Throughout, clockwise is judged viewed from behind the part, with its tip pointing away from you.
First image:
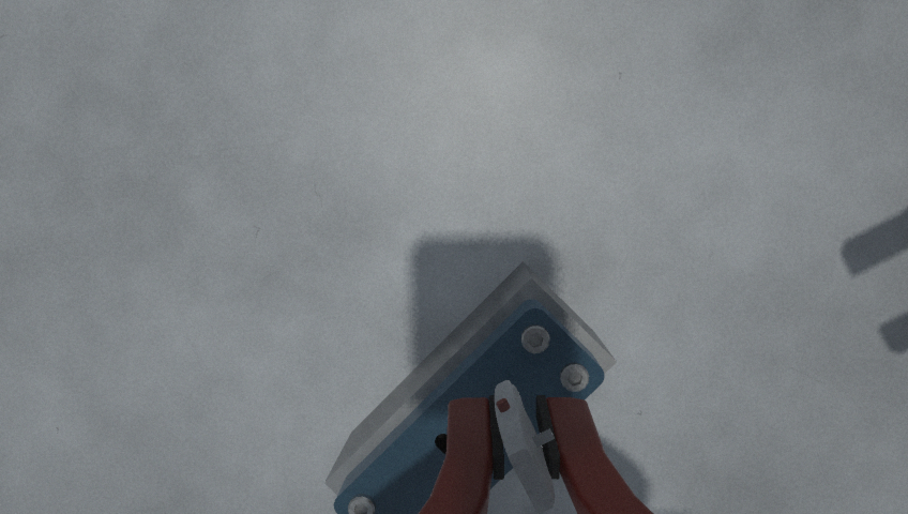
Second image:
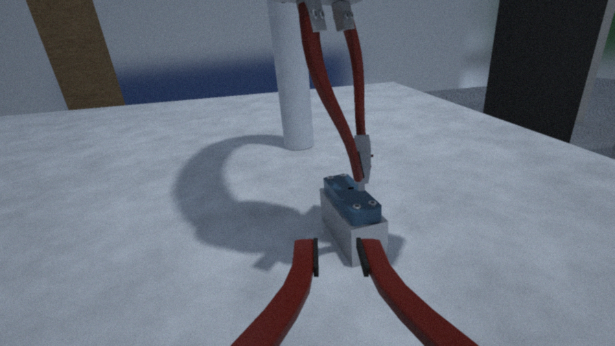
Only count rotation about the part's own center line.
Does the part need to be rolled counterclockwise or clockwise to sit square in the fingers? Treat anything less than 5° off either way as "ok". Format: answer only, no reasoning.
clockwise
